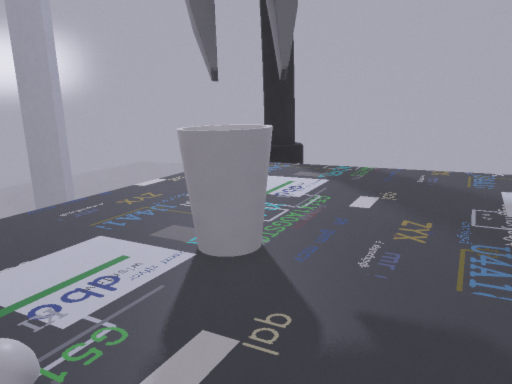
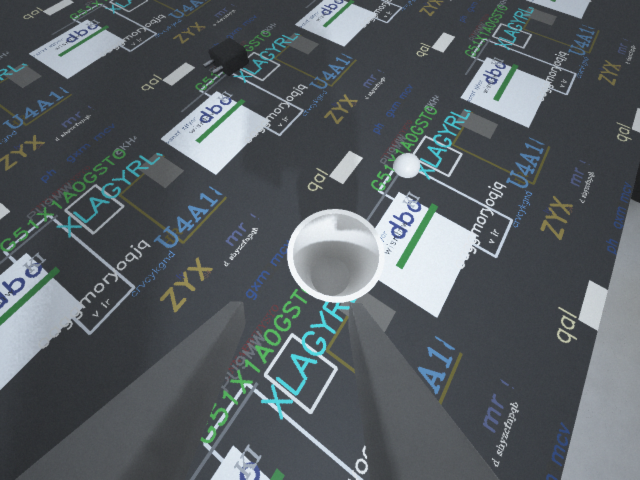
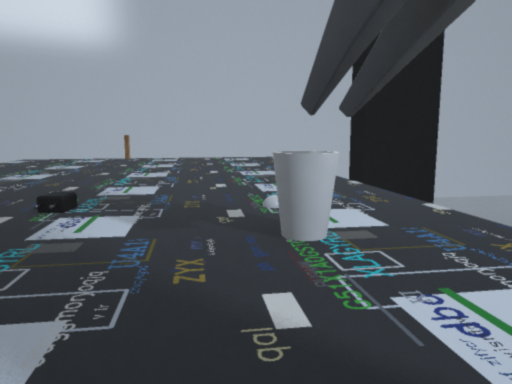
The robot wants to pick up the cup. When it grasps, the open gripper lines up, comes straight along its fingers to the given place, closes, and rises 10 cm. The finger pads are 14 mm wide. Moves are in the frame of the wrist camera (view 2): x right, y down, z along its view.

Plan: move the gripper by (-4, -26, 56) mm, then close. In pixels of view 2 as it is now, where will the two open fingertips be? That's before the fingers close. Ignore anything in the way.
(265, 249) and (333, 250)

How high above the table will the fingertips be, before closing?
75 mm

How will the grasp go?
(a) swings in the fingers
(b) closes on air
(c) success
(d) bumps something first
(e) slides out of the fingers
c

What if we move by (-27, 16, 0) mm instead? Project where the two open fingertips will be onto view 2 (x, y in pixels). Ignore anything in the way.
(183, 348) and (288, 350)

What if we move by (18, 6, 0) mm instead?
(284, 324) and (388, 326)

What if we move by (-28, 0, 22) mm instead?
(205, 300) and (291, 301)

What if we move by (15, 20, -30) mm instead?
(261, 403) and (407, 405)

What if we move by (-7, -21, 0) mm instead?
(228, 265) and (332, 266)

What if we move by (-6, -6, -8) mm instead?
(224, 305) and (337, 306)

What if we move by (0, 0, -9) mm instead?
(237, 319) and (351, 320)

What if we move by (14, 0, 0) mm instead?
(275, 312) and (379, 313)
